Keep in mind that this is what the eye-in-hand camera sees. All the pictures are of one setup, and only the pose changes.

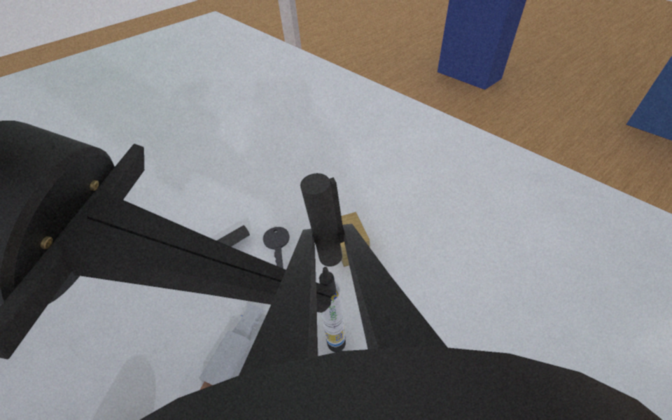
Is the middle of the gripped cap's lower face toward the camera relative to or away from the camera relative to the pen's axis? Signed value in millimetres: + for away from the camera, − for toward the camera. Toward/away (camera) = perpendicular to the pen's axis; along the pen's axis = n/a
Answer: -2.1
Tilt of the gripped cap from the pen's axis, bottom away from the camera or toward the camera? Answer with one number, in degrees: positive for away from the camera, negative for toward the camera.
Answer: +1
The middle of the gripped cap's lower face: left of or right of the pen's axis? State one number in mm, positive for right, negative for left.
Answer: +3.8
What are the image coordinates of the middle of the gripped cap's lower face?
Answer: x=330, y=256

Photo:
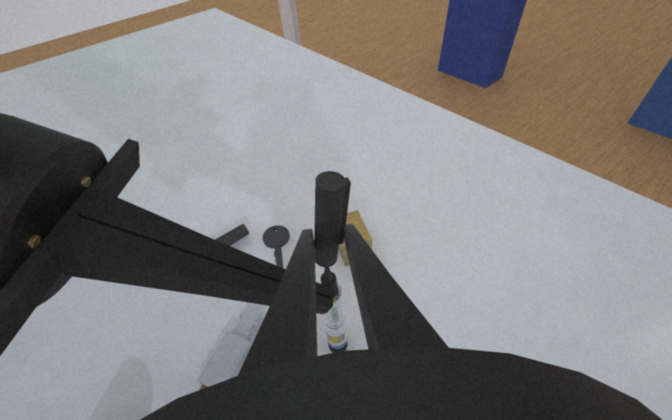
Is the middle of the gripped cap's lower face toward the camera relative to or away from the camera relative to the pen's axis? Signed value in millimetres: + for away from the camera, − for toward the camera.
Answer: +1.6
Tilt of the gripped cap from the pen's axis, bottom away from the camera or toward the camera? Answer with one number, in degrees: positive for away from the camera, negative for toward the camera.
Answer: 0
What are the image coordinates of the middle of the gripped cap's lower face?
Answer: x=325, y=257

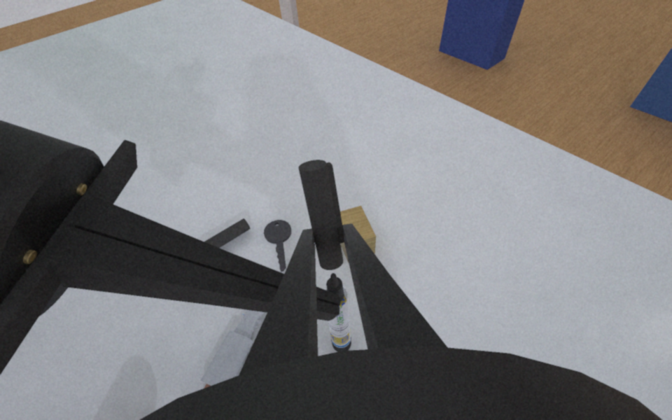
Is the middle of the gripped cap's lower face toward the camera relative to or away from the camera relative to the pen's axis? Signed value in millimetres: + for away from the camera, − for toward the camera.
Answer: +2.9
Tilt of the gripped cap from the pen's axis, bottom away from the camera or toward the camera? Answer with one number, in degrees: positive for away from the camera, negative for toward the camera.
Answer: -22
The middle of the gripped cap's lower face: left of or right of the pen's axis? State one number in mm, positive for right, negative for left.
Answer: -0.1
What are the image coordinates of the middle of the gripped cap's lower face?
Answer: x=331, y=262

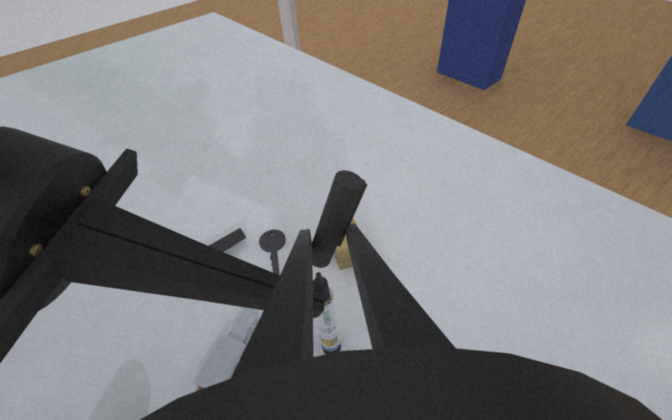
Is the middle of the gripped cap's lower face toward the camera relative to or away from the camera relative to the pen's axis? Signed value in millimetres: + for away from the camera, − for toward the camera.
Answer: -0.7
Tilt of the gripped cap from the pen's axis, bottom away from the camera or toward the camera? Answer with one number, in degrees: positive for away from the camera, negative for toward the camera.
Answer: -1
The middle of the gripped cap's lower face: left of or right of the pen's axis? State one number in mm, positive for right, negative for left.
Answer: +1.7
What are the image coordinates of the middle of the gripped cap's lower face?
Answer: x=318, y=258

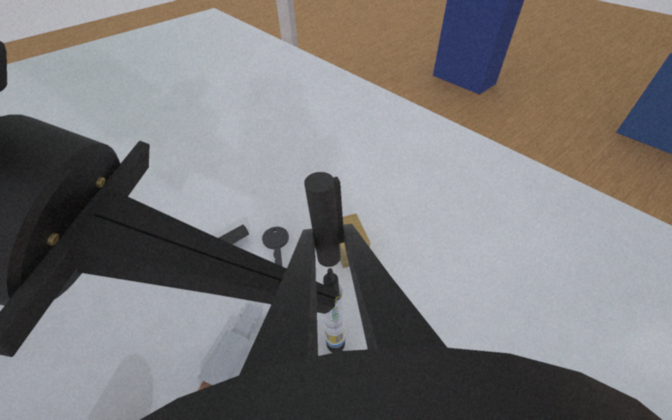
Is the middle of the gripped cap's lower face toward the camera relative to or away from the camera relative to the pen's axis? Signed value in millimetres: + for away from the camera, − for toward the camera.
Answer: -1.8
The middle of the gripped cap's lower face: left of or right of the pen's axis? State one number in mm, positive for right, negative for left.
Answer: 0.0
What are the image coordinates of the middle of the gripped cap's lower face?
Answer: x=329, y=257

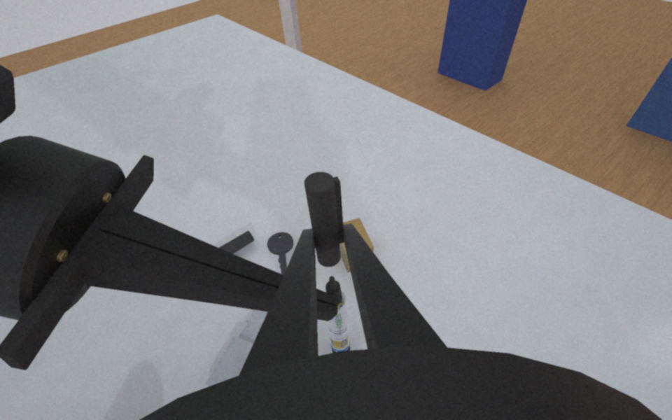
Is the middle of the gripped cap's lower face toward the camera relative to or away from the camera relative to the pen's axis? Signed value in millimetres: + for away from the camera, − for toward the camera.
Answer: 0.0
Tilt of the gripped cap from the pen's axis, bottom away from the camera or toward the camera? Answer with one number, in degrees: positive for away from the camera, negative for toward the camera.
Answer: 0
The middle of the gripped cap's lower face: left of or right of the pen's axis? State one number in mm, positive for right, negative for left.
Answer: 0.0
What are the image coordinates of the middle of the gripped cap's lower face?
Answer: x=329, y=257

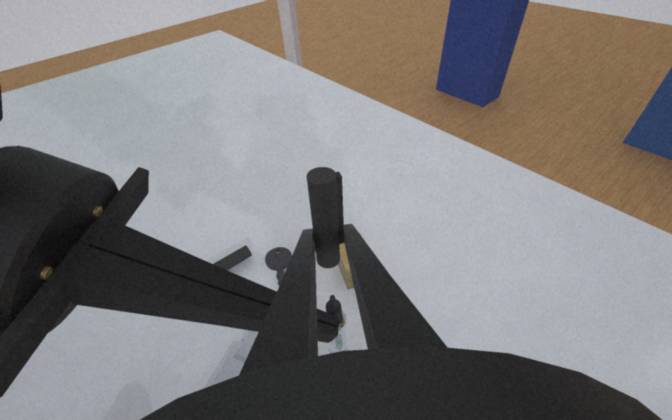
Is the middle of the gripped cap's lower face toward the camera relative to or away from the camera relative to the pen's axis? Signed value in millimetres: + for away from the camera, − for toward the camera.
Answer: +10.1
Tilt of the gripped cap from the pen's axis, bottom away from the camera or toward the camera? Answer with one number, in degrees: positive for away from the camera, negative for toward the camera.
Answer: -3
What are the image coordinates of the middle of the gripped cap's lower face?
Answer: x=328, y=259

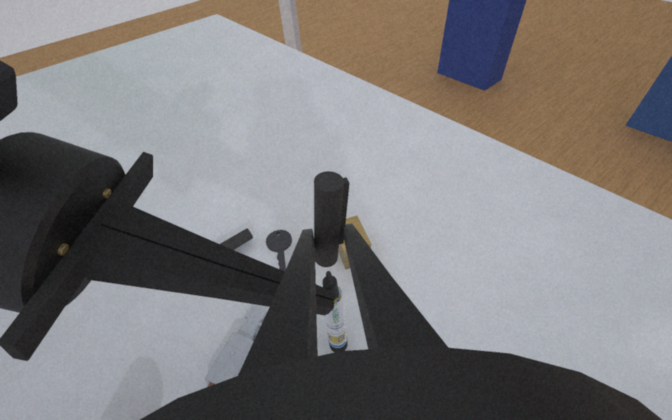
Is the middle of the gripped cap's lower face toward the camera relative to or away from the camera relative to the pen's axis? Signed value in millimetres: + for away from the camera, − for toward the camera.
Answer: -3.8
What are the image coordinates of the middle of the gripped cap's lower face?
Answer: x=326, y=257
